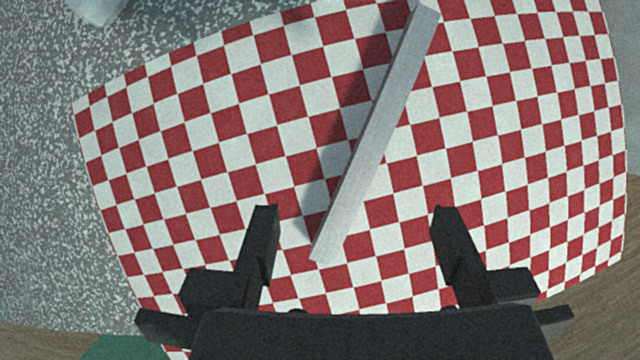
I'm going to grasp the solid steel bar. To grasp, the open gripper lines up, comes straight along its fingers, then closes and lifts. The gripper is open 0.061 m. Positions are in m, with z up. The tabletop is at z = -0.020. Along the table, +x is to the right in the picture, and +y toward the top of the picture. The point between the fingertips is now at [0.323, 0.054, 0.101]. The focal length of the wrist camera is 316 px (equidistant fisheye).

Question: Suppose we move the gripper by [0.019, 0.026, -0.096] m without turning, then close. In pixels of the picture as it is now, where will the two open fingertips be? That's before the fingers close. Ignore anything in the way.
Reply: [330, 137] and [418, 139]

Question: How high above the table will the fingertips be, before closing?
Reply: 0.026 m

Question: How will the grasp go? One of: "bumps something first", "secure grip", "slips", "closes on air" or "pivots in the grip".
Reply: slips
